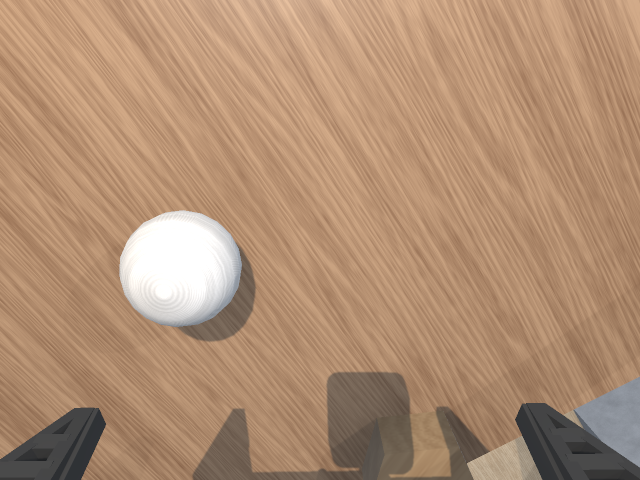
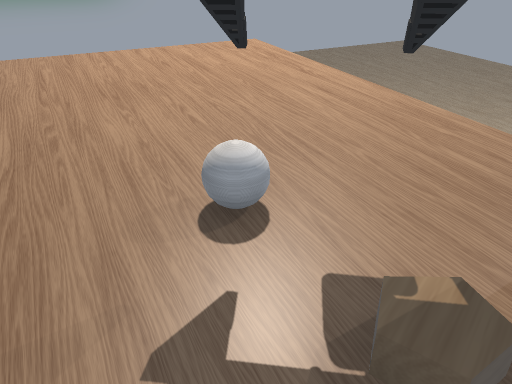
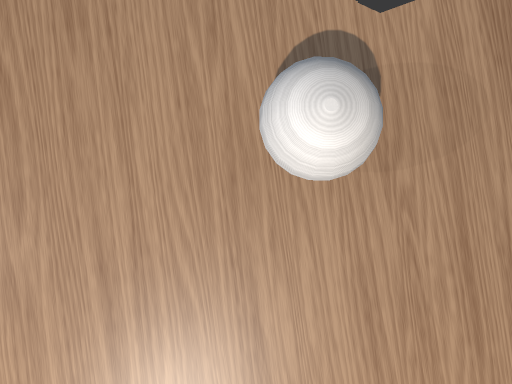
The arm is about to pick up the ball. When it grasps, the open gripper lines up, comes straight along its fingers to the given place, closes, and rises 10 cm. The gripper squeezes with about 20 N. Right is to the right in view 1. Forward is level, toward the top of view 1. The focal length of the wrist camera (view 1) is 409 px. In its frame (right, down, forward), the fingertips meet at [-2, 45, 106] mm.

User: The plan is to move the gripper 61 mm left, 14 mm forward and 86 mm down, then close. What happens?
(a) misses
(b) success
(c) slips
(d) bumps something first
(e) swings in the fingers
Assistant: c
